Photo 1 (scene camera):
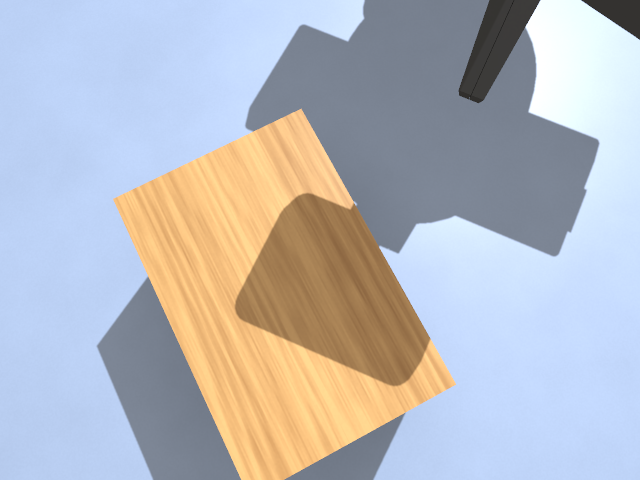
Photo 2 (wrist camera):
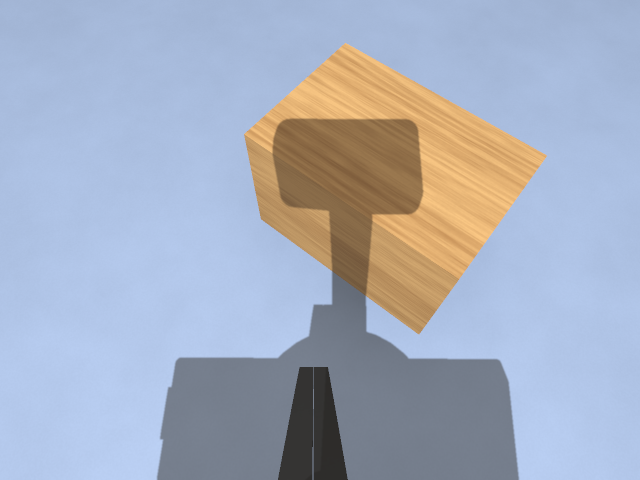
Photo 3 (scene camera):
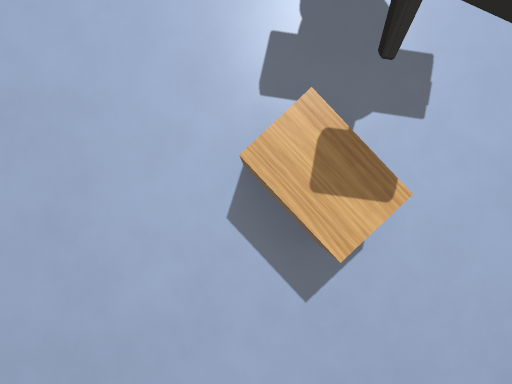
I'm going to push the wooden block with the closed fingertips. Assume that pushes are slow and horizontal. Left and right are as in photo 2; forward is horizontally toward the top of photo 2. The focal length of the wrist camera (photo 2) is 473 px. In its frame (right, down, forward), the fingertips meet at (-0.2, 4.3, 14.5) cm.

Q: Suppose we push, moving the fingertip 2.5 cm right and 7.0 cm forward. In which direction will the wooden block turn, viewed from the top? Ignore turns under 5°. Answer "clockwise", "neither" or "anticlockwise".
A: neither
